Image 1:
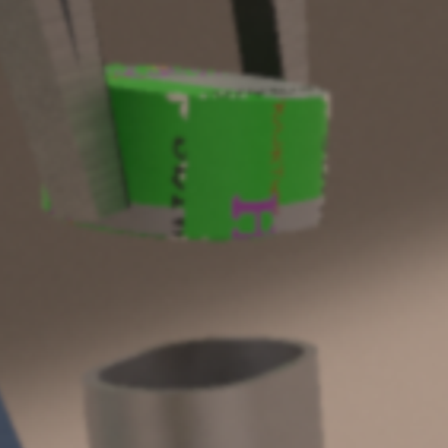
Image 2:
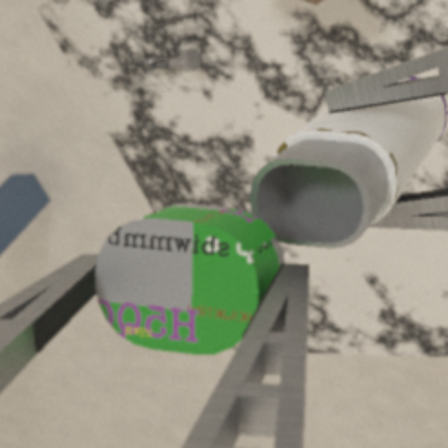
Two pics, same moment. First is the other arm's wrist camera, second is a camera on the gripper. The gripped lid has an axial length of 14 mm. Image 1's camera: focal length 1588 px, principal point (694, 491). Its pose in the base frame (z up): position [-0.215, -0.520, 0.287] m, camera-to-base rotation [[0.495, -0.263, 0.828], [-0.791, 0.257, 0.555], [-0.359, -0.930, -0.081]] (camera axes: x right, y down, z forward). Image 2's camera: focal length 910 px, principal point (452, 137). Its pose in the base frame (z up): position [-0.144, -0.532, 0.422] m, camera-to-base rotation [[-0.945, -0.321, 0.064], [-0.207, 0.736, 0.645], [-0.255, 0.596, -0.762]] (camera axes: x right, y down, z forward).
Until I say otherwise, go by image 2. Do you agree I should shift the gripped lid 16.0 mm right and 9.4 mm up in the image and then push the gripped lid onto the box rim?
Not yet. Tilt the gripped lid's back end 7° down in the image, pivoting on its leading end. Then make that move, and guide it straight on.
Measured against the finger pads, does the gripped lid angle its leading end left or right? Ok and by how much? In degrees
Right, 8°
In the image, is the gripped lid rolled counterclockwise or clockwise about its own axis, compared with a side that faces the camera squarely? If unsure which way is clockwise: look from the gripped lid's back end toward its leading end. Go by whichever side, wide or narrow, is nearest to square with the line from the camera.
Clockwise
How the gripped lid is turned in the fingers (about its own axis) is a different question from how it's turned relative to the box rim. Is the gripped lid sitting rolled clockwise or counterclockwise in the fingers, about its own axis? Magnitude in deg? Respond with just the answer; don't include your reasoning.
Clockwise, 1°
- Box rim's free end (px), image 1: (204, 362)
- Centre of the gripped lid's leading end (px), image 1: (189, 215)
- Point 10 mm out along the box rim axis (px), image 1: (194, 257)
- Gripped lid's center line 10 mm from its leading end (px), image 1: (191, 116)
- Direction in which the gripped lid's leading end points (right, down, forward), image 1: [-0.12, 0.95, 0.30]
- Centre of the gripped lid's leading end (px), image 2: (209, 266)
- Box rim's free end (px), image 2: (309, 204)
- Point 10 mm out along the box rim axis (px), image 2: (293, 220)
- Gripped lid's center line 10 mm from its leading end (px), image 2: (184, 281)
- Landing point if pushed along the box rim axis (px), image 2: (232, 245)
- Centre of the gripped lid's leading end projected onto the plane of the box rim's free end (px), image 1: (199, 323)
